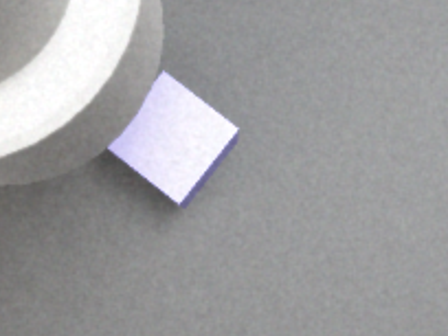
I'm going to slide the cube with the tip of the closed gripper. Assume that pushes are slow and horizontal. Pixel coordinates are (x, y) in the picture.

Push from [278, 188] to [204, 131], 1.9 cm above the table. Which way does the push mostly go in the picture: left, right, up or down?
left

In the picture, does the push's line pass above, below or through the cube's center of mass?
Above it

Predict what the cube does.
It slides, and turns counterclockwise by about 20° (seen from above).
